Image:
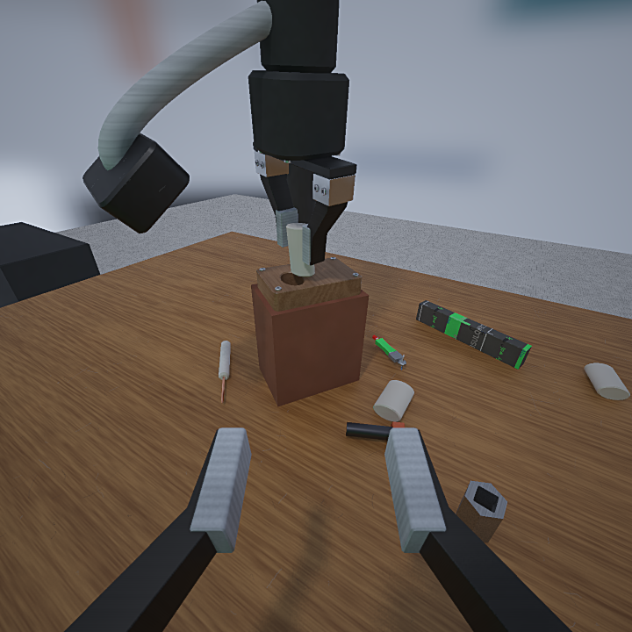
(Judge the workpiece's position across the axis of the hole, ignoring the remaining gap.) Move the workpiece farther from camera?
No

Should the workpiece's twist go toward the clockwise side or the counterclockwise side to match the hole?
clockwise

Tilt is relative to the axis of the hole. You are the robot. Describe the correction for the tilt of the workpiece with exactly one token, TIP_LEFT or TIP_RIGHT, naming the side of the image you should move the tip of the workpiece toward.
TIP_LEFT

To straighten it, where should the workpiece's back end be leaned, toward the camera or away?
It should be leaned toward the camera.

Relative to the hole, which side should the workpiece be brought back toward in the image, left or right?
Left

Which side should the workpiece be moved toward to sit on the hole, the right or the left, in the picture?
left
